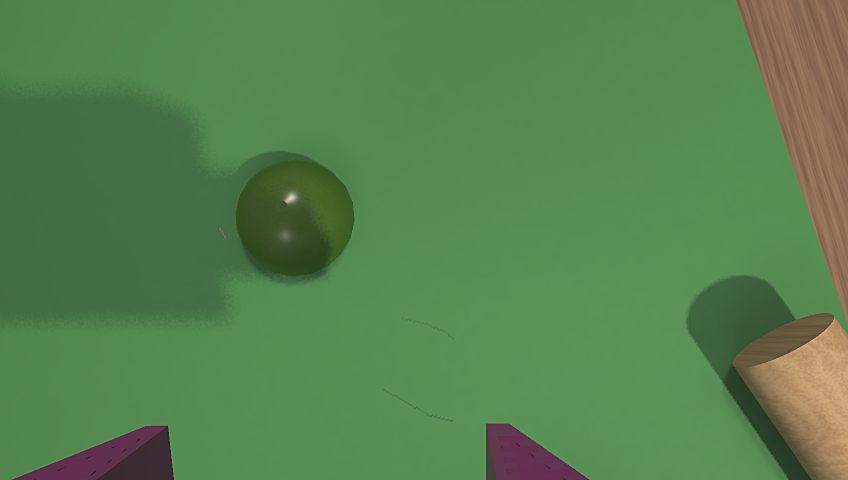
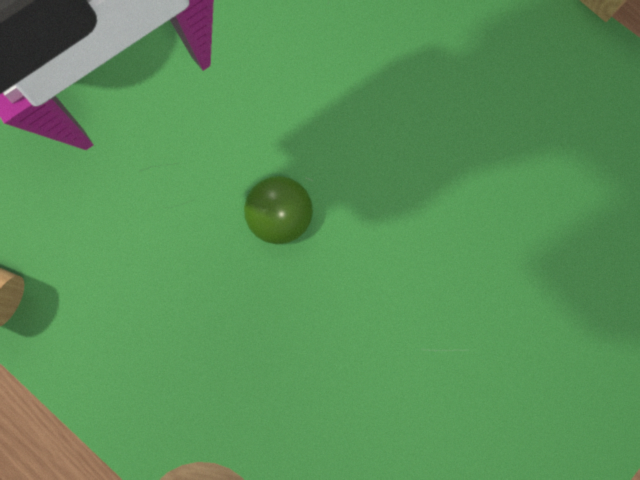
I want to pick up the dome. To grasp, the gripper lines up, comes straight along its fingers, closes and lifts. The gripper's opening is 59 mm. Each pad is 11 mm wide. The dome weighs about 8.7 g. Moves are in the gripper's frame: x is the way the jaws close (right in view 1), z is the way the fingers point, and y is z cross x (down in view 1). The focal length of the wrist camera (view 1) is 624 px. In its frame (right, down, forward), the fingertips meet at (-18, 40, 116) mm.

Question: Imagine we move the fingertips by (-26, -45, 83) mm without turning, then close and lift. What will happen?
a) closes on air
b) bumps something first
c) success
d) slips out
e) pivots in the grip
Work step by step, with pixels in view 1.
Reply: Open fingertips: (188, 175) and (380, 171)
Their height above the table: 16 mm
Way in: clear.
The fingers overlap it by 5 mm from their tips.
They meet a corner or a slope.
That's too steep for friction to hold.
Answer: d

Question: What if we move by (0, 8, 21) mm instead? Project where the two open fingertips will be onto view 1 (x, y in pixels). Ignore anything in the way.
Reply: (215, 436) and (479, 434)

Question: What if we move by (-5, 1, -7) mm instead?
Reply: (129, 477) and (461, 475)

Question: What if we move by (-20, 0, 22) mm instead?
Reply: (124, 400) and (386, 398)

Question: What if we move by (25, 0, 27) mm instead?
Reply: (330, 390) and (591, 388)

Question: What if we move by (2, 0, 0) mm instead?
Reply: (179, 452) and (494, 451)
